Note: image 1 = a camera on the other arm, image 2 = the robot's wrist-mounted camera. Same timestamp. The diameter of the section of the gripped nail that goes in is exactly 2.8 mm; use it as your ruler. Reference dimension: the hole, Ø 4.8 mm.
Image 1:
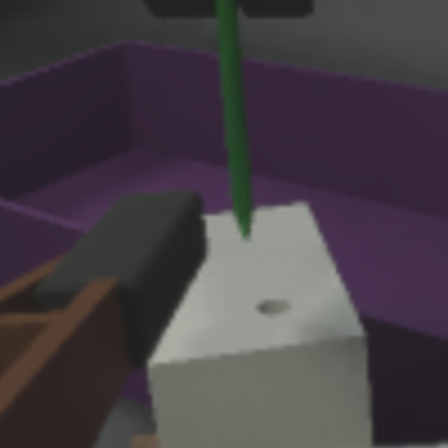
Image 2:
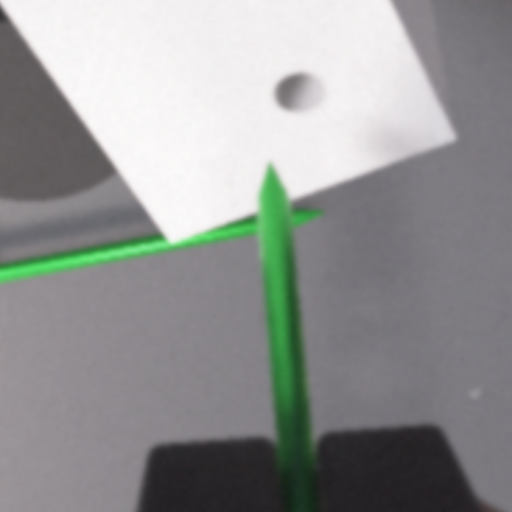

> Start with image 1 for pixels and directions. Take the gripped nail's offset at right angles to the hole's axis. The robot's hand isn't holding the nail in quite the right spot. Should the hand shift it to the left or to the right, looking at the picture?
It should shift it to the right.
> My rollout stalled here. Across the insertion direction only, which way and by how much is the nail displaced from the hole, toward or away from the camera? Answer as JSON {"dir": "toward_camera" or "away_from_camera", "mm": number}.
{"dir": "away_from_camera", "mm": 2}
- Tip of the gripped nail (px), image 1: (246, 242)
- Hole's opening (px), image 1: (273, 306)
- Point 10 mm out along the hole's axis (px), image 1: (267, 241)
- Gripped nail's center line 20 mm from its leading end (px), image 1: (234, 102)
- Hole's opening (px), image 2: (299, 92)
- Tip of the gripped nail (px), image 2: (269, 161)
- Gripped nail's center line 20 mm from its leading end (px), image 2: (286, 341)
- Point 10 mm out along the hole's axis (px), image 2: (308, 172)
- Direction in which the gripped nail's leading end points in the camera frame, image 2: [-0.06, -0.79, 0.61]
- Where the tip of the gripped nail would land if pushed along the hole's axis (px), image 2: (263, 87)
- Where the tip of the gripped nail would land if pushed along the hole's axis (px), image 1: (252, 303)
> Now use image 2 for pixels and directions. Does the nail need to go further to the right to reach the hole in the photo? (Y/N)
Y
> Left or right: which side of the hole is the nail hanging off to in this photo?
left
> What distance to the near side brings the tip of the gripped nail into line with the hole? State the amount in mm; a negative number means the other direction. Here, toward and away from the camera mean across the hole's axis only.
-1
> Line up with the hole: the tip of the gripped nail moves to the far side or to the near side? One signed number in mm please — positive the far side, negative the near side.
1
